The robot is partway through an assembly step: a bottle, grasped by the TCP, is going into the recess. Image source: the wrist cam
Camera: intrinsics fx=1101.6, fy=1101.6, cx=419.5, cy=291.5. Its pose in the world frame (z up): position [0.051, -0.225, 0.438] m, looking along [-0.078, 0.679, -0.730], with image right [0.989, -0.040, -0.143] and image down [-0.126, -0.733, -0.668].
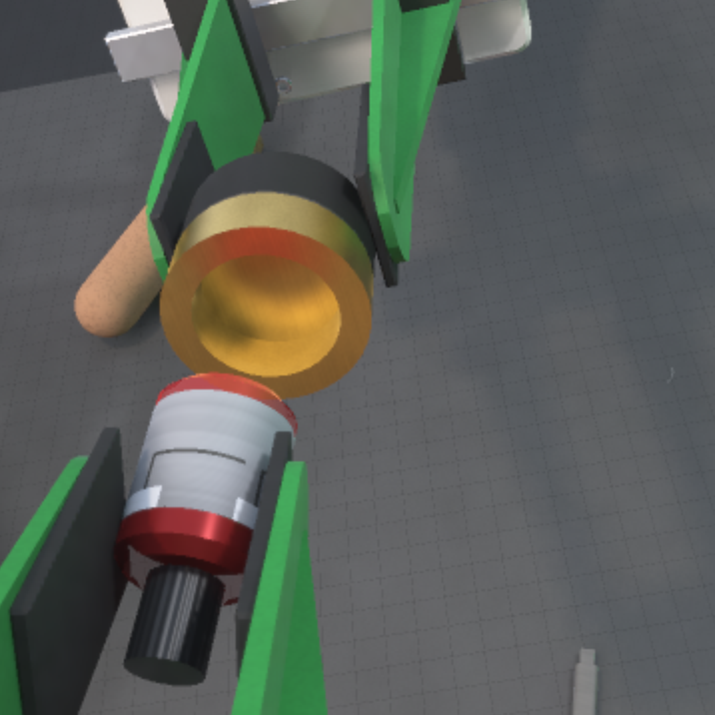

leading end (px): [230, 404]
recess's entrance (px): [266, 317]
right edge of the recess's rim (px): [338, 332]
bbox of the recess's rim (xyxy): [191, 255, 339, 376]
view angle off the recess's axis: 35.9°
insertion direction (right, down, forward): [-0.01, -0.56, 0.83]
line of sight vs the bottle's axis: 59.8°
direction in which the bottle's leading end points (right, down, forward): [0.10, -0.78, 0.61]
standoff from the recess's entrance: 20.4 mm
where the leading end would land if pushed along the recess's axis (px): [247, 324]
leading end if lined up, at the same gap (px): [250, 398]

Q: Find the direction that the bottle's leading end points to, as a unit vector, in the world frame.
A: [0.15, 0.99, 0.06]

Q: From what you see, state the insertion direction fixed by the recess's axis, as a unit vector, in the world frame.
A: [0.00, 0.97, -0.23]

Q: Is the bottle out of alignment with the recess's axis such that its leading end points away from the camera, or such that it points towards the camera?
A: towards

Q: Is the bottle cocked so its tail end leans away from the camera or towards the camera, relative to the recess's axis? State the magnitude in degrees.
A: away, 19.2°

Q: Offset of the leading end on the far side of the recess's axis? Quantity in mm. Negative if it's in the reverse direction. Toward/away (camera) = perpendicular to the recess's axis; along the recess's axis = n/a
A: 2.0

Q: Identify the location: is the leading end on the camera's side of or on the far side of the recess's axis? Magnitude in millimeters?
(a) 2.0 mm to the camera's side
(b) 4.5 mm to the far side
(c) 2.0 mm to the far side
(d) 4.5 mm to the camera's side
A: c

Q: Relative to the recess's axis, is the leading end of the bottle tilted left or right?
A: right

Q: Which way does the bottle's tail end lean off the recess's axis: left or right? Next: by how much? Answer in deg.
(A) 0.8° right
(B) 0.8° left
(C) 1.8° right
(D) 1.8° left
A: D

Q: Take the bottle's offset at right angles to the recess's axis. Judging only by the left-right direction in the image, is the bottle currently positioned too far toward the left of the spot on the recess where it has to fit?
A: Yes

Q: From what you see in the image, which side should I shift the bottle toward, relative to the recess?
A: The right

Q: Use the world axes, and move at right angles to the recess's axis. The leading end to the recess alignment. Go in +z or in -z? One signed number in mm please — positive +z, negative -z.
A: 0.7

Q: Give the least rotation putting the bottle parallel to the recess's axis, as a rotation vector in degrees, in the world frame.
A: [-17, 2, 9]
